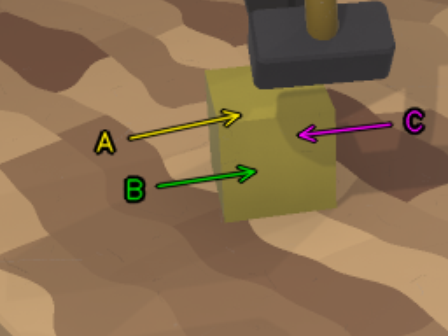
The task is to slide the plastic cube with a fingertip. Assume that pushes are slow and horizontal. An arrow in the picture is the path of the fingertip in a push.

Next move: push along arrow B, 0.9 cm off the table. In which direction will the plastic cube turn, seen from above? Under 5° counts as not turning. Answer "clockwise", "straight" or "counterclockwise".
straight
